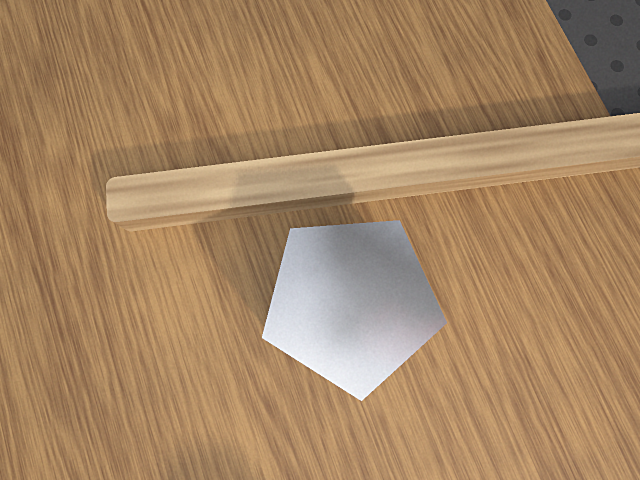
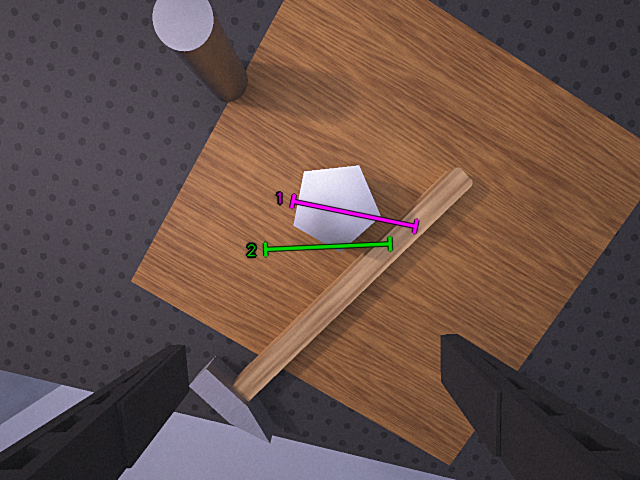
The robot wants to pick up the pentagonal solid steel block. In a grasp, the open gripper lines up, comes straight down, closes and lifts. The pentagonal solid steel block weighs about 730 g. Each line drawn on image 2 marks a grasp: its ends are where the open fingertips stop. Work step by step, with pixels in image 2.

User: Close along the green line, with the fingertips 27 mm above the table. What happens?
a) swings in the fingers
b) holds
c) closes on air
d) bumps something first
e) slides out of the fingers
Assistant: Open fingertips: (265, 249) and (390, 243)
Way in: clear.
The fingers overlap it by 14 mm from their tips.
They meet a corner or a slope.
That's too steep for friction to hold.
Answer: e
